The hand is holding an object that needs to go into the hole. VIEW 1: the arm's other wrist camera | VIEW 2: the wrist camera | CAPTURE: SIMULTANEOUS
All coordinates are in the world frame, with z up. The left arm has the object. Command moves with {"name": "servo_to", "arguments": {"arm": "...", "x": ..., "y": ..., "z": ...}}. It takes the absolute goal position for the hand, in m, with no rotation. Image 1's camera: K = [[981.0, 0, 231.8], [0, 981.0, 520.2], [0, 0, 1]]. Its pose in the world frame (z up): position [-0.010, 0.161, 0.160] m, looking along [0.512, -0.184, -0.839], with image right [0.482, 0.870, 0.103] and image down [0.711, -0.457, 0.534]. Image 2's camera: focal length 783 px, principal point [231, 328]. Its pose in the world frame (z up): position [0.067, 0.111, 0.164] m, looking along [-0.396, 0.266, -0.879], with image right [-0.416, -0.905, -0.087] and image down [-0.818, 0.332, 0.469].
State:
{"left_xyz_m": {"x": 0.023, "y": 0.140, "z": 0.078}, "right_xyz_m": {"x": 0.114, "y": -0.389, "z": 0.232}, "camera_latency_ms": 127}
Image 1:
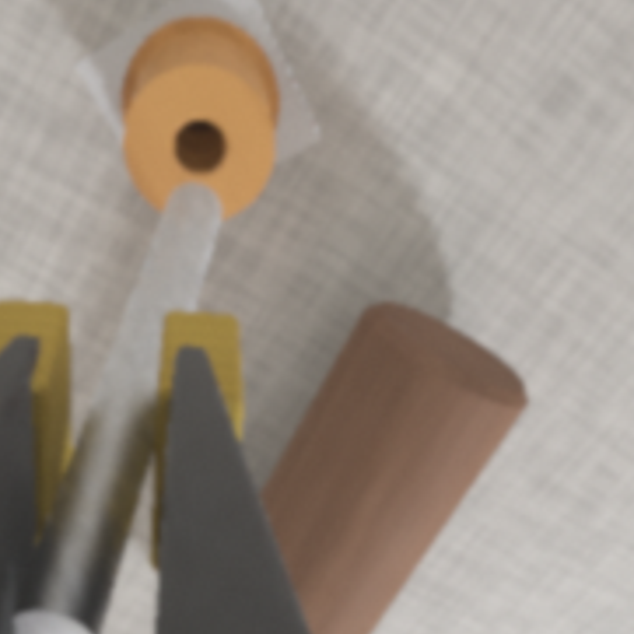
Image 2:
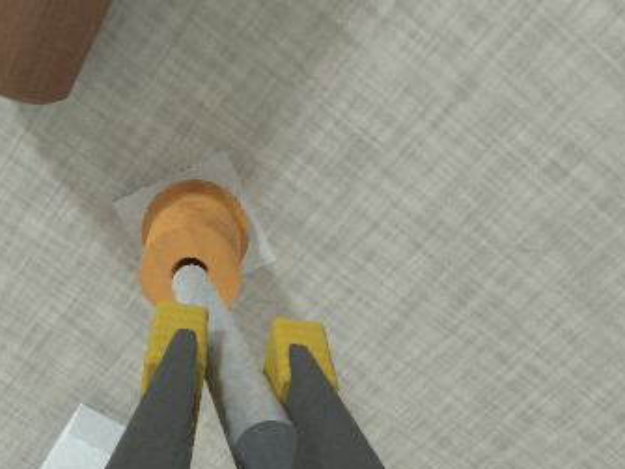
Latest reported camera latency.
127 ms
